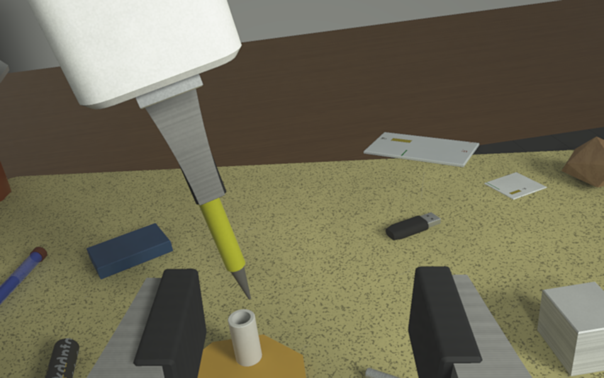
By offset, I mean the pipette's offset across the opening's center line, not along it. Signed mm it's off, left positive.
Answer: -6.5 mm
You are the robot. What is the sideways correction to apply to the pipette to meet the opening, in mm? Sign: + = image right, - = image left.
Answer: -6.5 mm
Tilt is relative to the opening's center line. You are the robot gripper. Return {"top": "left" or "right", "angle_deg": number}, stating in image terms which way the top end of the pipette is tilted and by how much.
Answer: {"top": "left", "angle_deg": 10}
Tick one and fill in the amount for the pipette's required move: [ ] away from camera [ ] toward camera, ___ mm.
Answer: Toward camera, 11.8 mm
